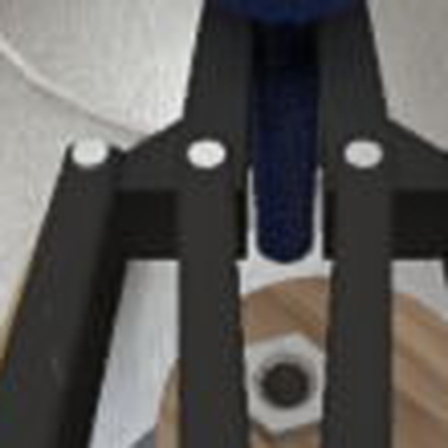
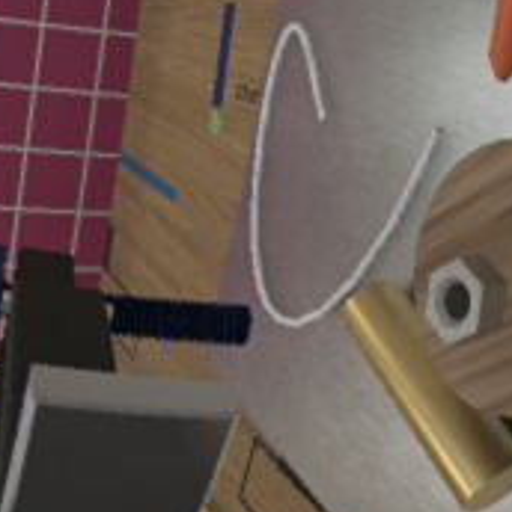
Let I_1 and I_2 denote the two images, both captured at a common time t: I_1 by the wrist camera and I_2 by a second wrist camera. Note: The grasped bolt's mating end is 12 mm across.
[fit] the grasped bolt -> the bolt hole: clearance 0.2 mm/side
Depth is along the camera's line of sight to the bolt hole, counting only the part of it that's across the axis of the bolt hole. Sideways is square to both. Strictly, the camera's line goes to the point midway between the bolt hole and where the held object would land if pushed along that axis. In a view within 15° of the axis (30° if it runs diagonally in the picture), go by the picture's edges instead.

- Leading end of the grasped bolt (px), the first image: [284, 242]
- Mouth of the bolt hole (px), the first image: [285, 381]
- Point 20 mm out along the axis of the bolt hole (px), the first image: [285, 350]
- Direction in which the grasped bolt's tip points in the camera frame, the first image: [0.00, 0.81, 0.59]
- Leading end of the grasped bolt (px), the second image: [245, 325]
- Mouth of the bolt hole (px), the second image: [452, 302]
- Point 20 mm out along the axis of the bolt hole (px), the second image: [402, 309]
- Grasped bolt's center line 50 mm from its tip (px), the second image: [54, 307]
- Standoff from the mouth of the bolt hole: 73 mm
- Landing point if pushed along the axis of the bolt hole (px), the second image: [452, 302]
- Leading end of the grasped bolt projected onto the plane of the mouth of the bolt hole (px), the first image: [286, 382]
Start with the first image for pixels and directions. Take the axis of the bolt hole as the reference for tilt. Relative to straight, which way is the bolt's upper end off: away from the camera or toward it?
Its upper end is off away from the camera.
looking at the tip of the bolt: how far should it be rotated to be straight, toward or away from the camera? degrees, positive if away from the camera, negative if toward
+12°
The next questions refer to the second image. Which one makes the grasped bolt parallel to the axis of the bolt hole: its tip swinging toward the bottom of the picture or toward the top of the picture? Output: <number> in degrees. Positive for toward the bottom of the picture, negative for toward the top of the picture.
-7
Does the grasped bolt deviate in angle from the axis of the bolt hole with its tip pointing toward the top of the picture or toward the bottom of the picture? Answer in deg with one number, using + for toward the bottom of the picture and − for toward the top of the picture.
7
